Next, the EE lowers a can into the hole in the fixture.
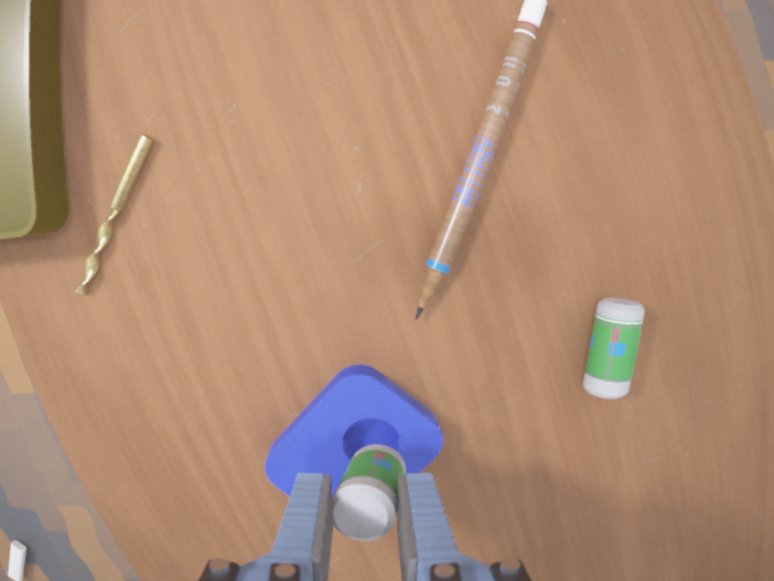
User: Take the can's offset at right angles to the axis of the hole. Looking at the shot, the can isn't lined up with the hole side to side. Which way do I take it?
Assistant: Left
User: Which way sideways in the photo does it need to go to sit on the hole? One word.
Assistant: left
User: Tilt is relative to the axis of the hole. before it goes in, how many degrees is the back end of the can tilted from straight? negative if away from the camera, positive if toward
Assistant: +7°
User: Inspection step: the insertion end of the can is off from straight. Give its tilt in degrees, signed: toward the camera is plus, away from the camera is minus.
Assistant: -7°
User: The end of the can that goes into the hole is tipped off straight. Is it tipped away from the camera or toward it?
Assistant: away
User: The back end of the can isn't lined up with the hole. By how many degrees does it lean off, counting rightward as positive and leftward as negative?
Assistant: -9°
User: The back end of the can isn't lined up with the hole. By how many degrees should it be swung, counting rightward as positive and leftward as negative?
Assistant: +9°
